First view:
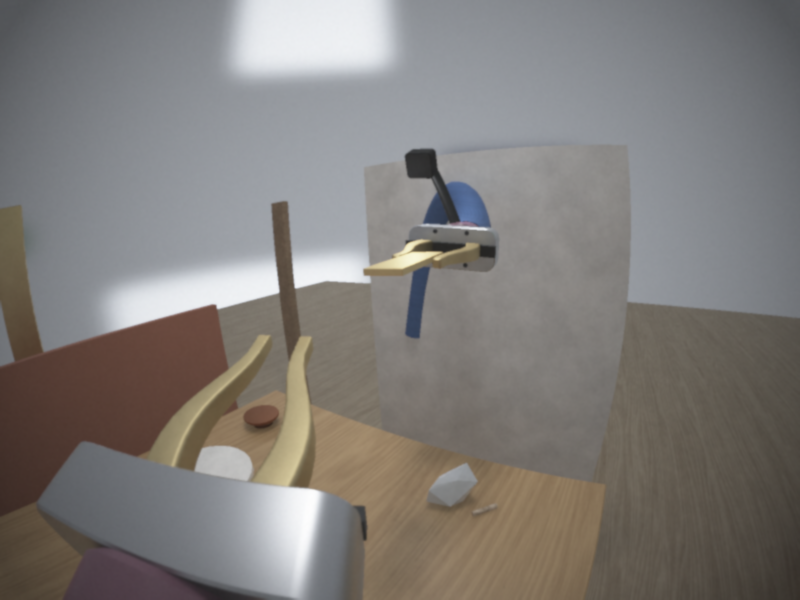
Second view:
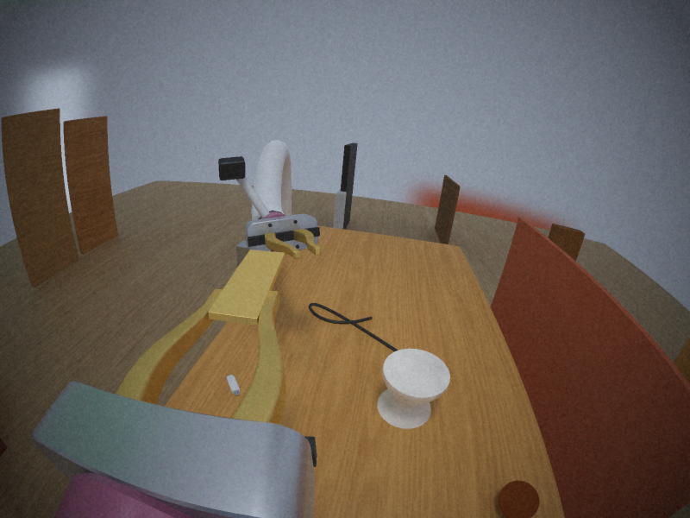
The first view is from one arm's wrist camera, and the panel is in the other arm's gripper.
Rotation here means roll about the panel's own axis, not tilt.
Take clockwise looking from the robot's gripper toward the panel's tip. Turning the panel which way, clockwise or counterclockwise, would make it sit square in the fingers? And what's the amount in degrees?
counterclockwise, 5 degrees
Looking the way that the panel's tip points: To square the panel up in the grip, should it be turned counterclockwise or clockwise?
counterclockwise
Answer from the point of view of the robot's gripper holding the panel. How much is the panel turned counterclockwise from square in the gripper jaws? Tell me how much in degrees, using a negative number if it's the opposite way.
-5
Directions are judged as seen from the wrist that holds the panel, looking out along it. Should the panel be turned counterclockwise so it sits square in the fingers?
yes
